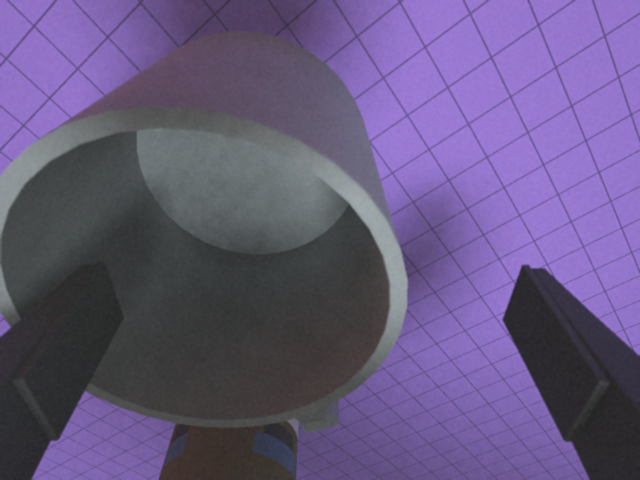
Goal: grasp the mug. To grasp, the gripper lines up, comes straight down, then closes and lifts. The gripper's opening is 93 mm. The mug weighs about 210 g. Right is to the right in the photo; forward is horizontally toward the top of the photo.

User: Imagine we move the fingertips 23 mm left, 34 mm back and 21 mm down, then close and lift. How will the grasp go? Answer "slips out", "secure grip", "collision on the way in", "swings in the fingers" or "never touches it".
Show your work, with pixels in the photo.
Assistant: Open fingertips: [99, 328] and [389, 329]
Their height above the table: 47 mm
Way in: clear.
The fingers overlap it by 31 mm from their tips.
Width at the pads: 60 mm
Once gripped, the pads press on it head-on.
Weight: about 210 g
Center of mass: [246, 218], 32 mm horizontally from the middle of where it's gripped
The pads can hold that.
Answer: secure grip

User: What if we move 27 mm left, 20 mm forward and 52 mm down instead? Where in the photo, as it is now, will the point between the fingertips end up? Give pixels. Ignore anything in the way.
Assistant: [226, 131]

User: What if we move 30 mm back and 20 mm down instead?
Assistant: [315, 321]

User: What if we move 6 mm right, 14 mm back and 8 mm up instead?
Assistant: [338, 358]
